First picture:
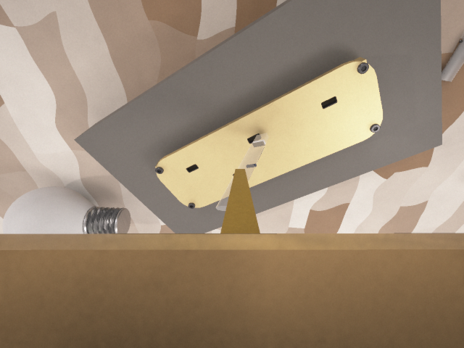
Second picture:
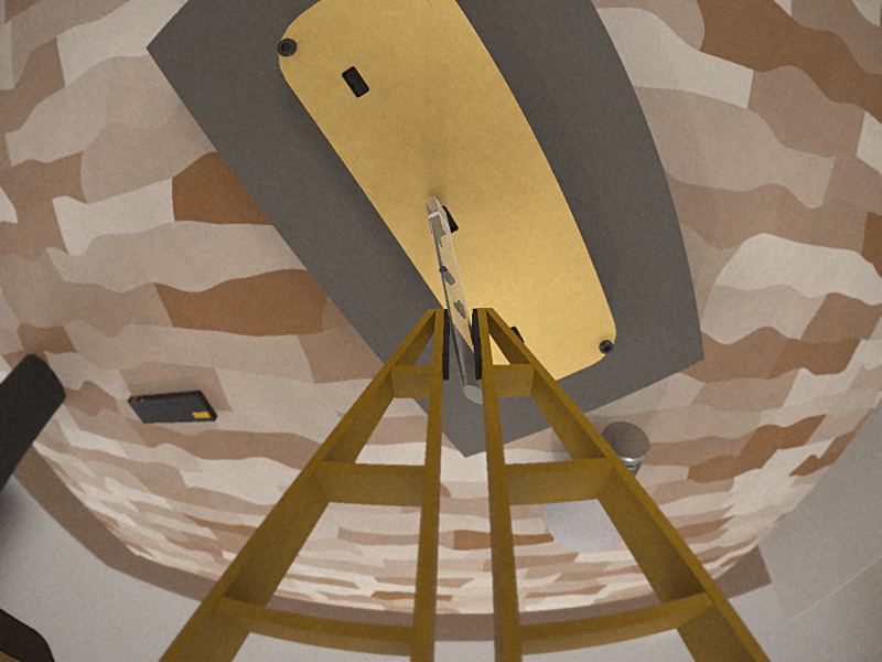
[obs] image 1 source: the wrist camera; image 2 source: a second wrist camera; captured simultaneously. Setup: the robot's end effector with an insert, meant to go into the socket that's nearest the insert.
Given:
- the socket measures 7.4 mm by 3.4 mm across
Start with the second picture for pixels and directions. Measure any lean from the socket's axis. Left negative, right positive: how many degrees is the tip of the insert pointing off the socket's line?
-11°
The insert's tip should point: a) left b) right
b
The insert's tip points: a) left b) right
a
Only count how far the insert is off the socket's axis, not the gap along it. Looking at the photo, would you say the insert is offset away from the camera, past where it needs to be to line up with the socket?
No
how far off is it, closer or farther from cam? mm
closer, 4.4 mm
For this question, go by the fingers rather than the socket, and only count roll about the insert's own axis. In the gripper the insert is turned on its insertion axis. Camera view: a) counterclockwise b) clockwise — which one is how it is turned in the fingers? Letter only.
a
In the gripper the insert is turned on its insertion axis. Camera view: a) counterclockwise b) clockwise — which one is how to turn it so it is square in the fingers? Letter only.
b
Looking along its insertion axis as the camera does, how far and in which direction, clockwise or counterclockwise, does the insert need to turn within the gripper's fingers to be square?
It needs to turn 23° clockwise in the fingers.
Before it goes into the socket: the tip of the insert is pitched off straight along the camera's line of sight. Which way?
Toward the lens
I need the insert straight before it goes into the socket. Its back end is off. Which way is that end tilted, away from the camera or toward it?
Away from the camera.
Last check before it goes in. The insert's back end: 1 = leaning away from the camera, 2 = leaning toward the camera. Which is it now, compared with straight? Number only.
1
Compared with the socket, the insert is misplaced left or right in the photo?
Left
